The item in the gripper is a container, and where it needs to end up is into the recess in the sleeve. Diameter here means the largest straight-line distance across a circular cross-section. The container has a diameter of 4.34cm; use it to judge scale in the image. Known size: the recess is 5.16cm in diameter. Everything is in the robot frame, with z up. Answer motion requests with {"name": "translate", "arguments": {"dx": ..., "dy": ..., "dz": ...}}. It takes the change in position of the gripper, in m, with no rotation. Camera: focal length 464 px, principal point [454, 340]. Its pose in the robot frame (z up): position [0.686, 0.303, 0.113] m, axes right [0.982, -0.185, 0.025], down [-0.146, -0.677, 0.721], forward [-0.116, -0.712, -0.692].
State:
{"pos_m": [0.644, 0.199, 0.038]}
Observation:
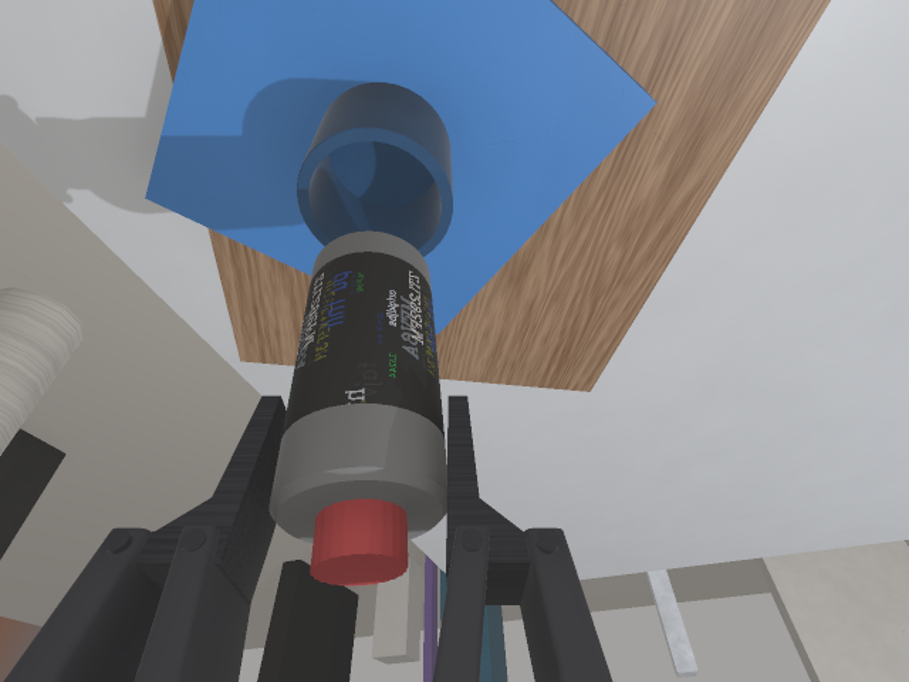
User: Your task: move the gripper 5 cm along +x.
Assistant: {"name": "translate", "arguments": {"dx": 0.050, "dy": 0.000, "dz": 0.000}}
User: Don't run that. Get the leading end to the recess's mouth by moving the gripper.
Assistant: {"name": "translate", "arguments": {"dx": 0.003, "dy": 0.014, "dz": -0.026}}
